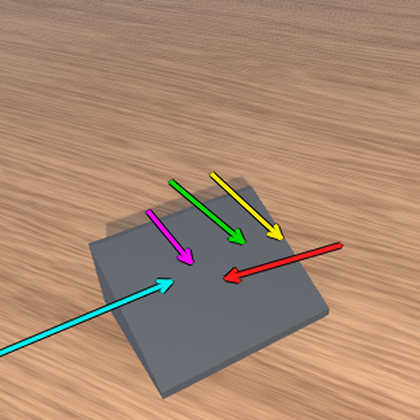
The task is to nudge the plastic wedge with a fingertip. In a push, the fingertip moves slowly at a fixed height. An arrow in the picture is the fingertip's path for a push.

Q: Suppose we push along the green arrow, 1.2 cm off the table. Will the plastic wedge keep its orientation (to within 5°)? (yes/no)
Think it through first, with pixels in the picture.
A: The push goes from [171, 182] to [242, 241].
In the picture, it goes mostly right.
The center of mass is at [203, 277]. Projected to the push's height, it's at [202, 269].
The push's line passes above the center of mass.
Pushing right, above the center of mass, turns it clockwise.
Answer: no
